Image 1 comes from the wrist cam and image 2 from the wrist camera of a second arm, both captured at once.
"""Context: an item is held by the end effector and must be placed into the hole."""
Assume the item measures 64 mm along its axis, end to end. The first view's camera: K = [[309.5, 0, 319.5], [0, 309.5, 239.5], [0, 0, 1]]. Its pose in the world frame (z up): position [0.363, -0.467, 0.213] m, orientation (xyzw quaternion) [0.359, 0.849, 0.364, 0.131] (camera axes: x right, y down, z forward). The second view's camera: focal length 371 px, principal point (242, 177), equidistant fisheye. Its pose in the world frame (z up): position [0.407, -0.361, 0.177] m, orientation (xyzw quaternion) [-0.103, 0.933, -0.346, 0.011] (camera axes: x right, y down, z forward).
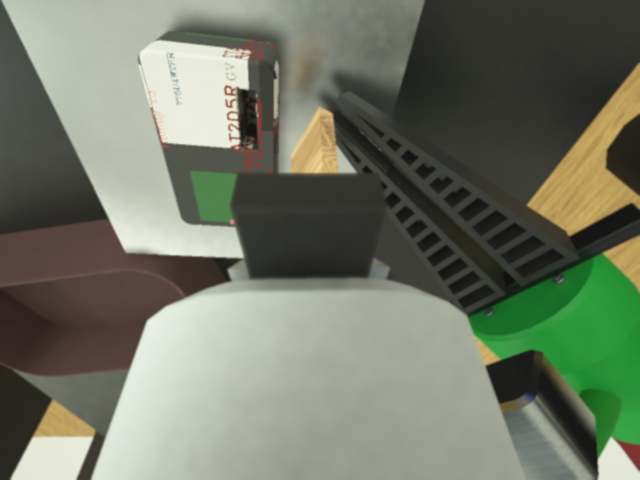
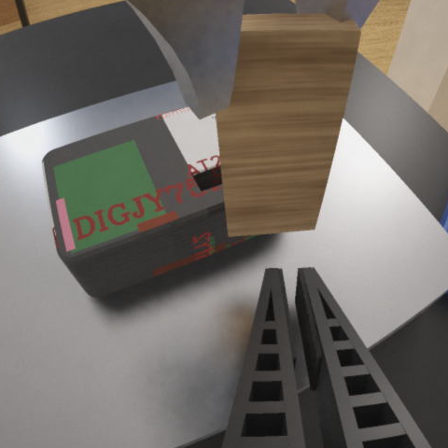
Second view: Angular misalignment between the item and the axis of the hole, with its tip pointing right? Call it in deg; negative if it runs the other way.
4
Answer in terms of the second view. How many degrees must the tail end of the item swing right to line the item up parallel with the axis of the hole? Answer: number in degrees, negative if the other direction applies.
4
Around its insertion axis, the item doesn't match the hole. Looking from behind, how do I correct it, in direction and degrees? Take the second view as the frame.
Counter-clockwise by 23°
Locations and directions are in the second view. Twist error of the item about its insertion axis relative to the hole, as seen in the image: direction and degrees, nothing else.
clockwise 23°
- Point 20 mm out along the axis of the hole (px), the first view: (241, 145)
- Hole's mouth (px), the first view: (247, 122)
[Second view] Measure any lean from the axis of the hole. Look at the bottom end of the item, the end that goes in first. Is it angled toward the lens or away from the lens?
away
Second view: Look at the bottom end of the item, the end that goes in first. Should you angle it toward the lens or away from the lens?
toward
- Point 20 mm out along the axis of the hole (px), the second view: (234, 125)
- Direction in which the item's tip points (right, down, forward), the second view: [0.02, 0.62, 0.78]
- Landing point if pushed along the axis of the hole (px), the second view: (269, 232)
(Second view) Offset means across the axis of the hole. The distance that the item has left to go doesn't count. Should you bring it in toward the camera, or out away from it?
Out away from it
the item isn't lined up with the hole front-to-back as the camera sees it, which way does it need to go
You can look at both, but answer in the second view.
back, away from the camera
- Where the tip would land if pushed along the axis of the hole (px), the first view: (310, 130)
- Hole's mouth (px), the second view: (232, 169)
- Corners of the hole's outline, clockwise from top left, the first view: (236, 88), (255, 90), (257, 150), (241, 149)
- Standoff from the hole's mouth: 4.2 mm
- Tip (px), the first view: (311, 134)
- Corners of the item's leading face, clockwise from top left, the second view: (227, 218), (311, 212), (314, 230), (228, 237)
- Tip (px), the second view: (270, 224)
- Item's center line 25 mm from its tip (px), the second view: (275, 170)
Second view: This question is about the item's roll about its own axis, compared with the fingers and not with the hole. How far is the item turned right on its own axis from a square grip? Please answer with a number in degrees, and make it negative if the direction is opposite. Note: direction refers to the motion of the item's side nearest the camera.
-28
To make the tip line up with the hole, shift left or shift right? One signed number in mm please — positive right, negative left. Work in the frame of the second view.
-13.9
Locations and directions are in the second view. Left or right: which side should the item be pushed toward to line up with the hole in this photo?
left
